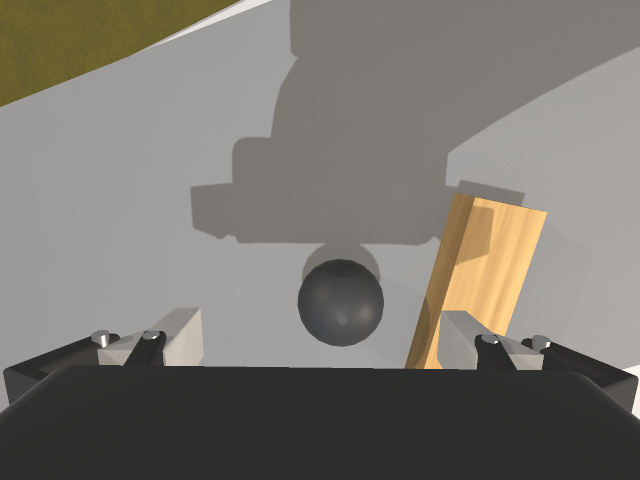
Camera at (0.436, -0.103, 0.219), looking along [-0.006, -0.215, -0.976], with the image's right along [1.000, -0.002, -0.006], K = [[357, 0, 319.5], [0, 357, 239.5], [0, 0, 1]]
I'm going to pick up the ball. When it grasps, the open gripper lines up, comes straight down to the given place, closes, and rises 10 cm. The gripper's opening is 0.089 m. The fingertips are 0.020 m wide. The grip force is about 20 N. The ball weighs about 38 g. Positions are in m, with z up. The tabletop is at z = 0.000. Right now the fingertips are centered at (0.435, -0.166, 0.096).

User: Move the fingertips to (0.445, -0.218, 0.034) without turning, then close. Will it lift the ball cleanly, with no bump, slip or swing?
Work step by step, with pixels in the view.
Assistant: Open fingertips: (261, 364) and (415, 366)
Their height above the table: 0.034 m
Way in: clear.
Between the pads: nothing. They close 0.002 m to the side of it.
Answer: No

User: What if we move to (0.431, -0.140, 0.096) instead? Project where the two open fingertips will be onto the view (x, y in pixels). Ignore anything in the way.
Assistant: (185, 265) and (432, 268)

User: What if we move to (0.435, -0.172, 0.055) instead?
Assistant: (230, 304) and (411, 306)

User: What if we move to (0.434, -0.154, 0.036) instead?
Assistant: (235, 259) and (402, 260)

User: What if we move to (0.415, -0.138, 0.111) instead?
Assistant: (116, 272) and (396, 275)
